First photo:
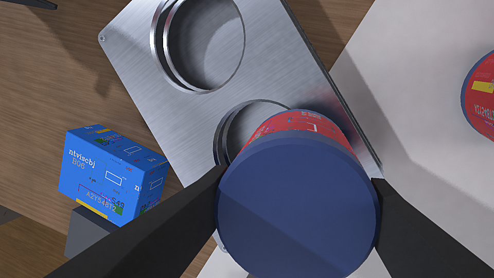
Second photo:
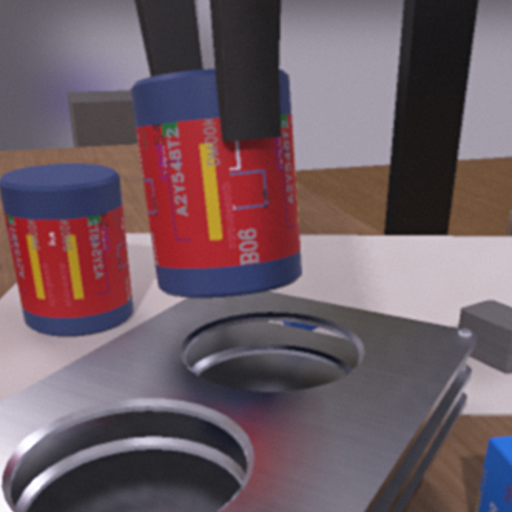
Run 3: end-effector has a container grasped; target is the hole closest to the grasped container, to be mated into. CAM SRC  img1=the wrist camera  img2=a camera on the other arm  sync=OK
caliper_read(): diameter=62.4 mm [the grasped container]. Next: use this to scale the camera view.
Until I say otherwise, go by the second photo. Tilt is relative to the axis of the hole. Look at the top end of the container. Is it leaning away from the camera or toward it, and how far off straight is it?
Away from the camera, 10 degrees

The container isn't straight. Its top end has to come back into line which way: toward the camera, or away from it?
toward

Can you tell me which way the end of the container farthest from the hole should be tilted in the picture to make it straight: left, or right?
Right

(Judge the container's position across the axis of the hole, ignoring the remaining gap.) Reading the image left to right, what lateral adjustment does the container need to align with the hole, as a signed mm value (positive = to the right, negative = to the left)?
+17.2 mm

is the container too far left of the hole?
yes

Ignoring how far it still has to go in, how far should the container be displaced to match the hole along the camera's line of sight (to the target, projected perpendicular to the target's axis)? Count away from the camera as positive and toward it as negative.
-24.3 mm

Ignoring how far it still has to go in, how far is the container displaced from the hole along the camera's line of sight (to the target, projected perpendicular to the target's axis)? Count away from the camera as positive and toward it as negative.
+24.3 mm
